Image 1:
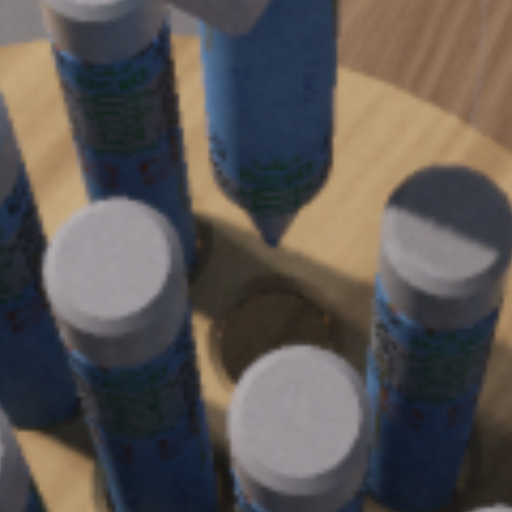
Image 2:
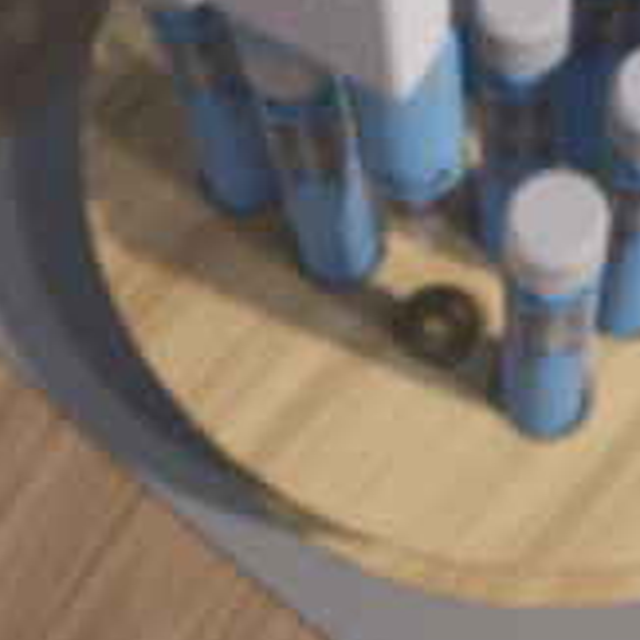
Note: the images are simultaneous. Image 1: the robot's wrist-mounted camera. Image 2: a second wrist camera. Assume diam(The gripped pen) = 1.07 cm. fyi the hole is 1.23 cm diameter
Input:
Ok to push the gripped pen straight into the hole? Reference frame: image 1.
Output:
Yes. It's lined up and straight, so push it straight in.
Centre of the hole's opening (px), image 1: [275, 341]
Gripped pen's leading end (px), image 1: [273, 243]
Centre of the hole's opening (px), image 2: [437, 317]
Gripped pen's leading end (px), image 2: [427, 241]
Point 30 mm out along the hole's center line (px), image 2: [428, 240]
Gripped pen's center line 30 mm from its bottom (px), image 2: [413, 141]
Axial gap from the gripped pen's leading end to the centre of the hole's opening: 30 mm
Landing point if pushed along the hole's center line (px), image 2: [437, 318]
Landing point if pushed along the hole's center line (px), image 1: [276, 340]
